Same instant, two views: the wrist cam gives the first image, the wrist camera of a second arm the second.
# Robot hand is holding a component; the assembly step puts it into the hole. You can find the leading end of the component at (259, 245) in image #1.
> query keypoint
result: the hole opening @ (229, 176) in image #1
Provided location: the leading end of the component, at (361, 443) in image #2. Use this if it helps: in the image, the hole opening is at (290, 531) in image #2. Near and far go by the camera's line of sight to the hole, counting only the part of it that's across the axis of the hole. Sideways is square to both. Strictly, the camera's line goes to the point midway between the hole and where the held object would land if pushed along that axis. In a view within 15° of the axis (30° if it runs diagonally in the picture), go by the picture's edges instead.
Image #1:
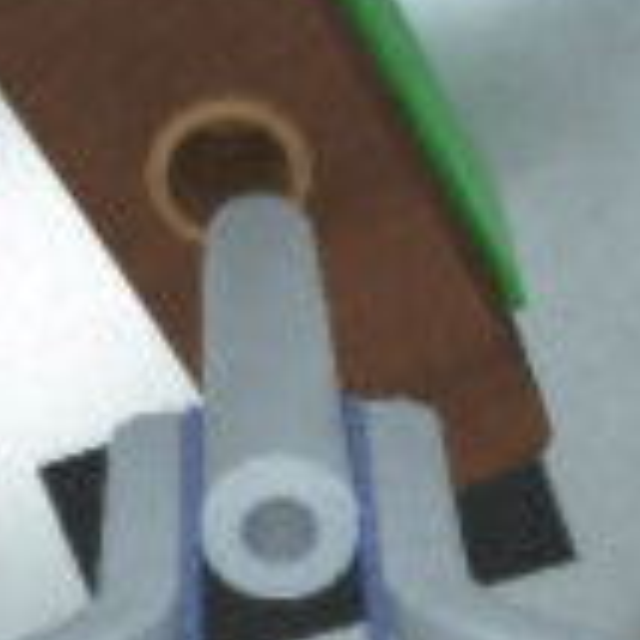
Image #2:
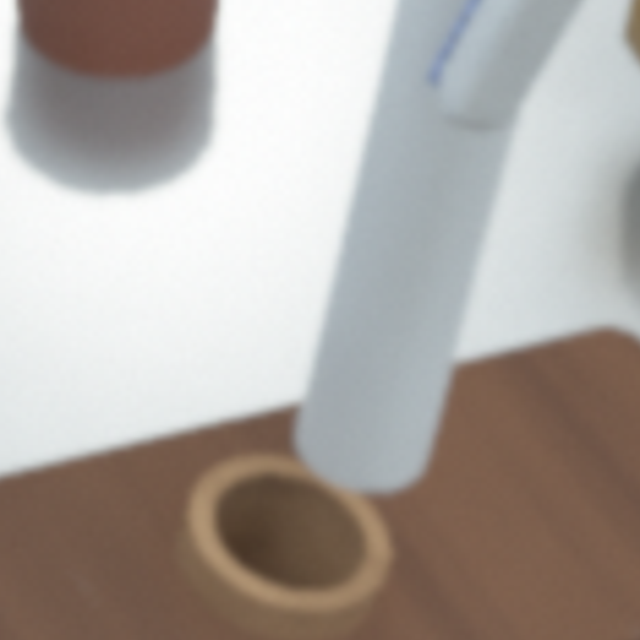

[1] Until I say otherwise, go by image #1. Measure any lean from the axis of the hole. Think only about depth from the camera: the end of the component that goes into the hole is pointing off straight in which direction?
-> Away from the camera

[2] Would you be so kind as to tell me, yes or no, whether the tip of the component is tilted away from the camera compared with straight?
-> Yes

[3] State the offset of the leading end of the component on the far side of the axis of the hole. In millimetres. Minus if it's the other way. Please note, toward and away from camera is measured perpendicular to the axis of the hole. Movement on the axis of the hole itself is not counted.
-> 3.8

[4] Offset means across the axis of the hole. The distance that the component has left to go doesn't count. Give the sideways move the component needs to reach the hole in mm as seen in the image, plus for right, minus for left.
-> -2.7 mm

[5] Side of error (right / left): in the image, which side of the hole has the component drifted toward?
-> Right

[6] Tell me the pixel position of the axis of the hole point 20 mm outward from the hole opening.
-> (231, 267)

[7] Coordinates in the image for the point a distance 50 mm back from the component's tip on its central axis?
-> (277, 498)

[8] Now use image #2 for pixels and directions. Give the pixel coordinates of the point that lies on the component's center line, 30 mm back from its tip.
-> (433, 156)

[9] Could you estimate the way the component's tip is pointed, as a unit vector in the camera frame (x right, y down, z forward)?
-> [-0.09, 0.73, 0.68]

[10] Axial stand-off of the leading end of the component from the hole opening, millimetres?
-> 8.2 mm

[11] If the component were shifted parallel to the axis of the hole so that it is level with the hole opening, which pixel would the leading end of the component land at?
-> (332, 512)

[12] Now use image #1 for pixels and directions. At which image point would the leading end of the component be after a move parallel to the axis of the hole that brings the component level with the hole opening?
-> (257, 209)
